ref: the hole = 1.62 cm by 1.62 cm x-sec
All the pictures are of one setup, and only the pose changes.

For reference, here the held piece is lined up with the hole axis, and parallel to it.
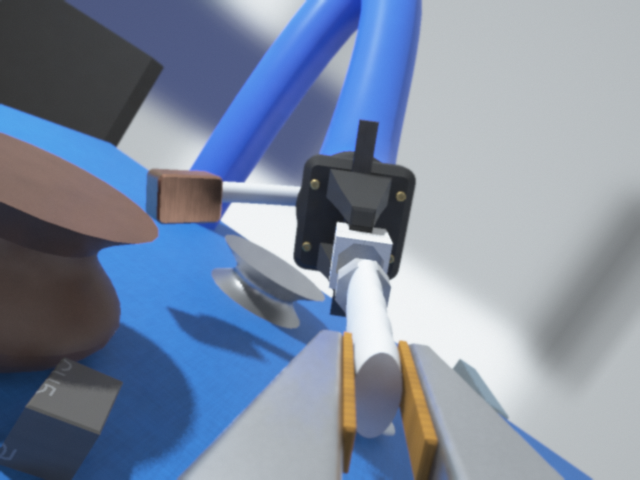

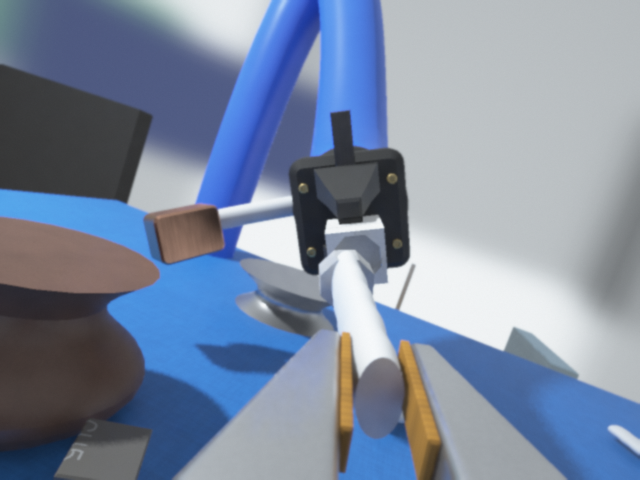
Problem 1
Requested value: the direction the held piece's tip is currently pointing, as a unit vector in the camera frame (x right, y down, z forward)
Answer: [-0.05, -0.31, 0.95]

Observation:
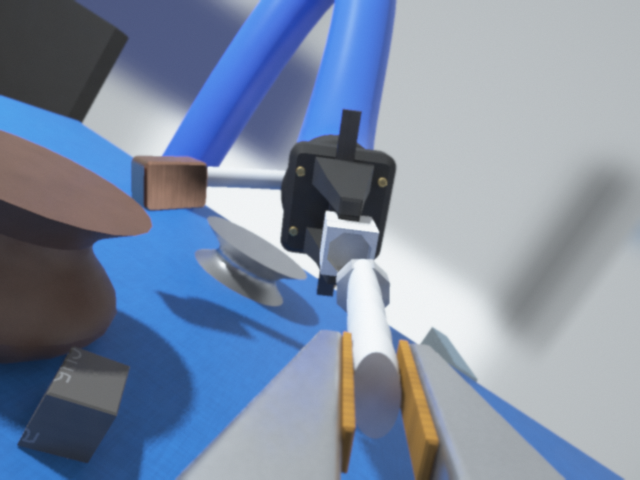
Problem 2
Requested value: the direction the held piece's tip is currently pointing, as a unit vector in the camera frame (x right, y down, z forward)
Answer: [0.06, -0.24, 0.97]
